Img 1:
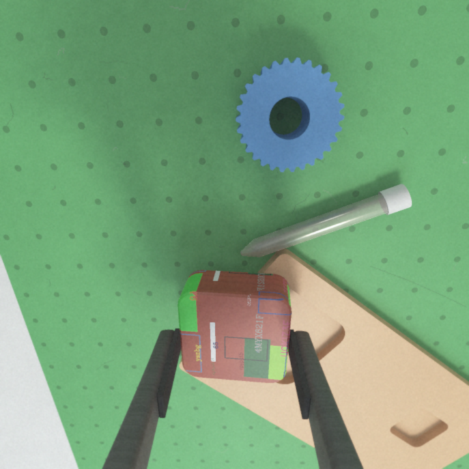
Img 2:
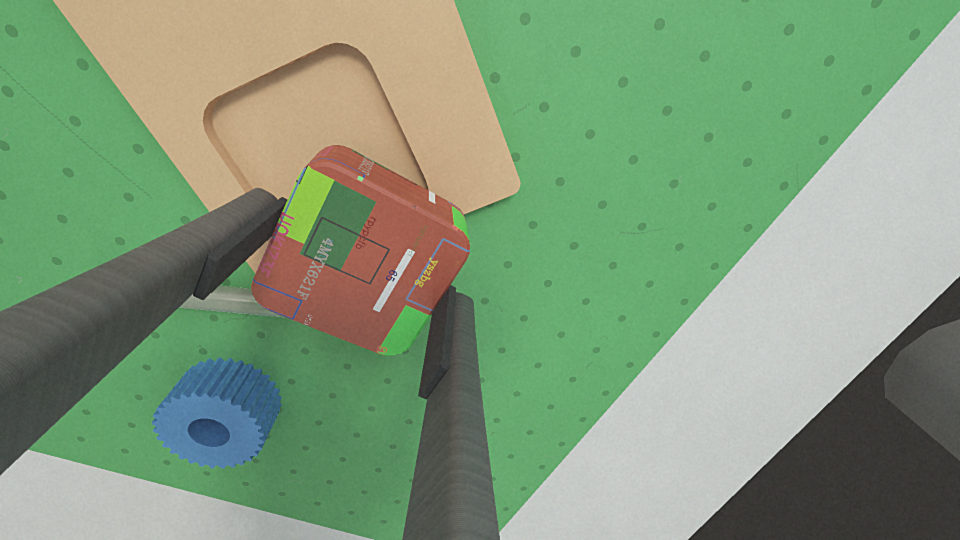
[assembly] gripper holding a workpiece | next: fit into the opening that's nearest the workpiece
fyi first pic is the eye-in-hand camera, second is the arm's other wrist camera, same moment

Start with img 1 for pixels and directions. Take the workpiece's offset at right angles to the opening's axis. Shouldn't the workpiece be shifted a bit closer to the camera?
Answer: No
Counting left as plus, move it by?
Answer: -21.9 mm
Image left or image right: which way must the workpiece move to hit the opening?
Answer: Image right
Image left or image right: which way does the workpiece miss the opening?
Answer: Image left
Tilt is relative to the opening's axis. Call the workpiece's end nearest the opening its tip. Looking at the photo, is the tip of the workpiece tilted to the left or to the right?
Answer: To the right.
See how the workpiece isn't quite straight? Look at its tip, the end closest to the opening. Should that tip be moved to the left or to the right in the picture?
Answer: Left
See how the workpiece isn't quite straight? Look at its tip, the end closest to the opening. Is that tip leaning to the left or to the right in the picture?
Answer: Right
